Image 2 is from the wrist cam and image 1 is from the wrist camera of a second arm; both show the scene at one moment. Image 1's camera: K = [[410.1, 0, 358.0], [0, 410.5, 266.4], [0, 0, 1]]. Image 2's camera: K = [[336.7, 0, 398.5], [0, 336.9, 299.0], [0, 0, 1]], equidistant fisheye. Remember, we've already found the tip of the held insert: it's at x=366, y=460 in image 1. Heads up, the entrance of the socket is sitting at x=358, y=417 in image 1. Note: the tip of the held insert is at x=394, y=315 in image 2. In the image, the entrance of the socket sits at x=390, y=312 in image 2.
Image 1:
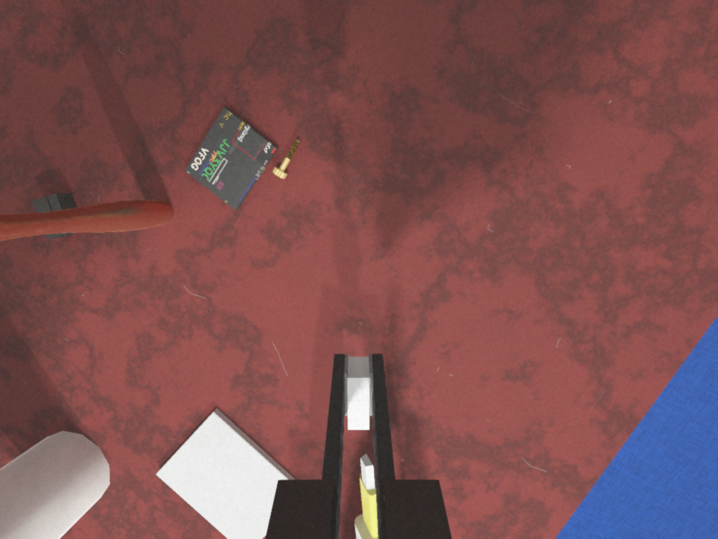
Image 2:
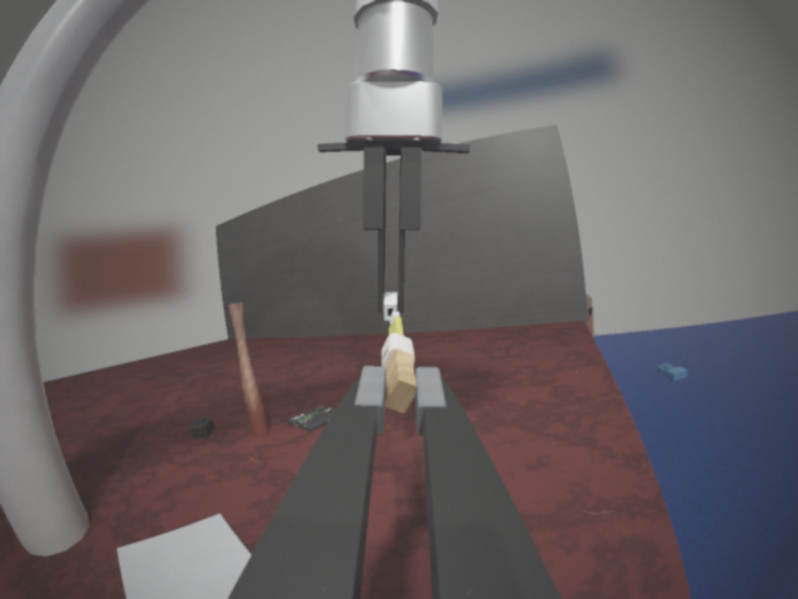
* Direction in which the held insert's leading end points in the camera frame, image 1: [-0.06, -0.89, -0.45]
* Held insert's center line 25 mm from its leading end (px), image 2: x=395, y=330
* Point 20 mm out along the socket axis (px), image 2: x=389, y=323
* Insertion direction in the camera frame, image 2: [0.02, -0.33, 0.94]
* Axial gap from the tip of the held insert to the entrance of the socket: 20 mm
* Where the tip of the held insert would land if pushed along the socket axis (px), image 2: x=394, y=305
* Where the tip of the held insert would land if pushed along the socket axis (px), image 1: x=366, y=428
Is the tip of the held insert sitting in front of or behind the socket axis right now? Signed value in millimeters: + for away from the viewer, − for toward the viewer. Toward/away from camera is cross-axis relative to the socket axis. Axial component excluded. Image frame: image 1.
-6
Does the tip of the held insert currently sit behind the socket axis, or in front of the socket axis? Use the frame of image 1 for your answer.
In front
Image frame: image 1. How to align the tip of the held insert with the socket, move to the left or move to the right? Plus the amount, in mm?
3 mm left
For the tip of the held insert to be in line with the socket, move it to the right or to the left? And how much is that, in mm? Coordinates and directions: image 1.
3 mm left
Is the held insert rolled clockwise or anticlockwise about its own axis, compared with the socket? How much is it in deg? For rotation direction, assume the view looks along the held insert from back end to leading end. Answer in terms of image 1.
25 degrees clockwise
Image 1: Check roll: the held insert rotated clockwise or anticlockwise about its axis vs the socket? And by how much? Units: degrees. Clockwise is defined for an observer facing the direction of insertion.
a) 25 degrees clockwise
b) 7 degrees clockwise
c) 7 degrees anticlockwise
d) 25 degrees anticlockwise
a
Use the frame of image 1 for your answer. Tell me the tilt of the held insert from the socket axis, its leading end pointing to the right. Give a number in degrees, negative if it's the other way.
-4
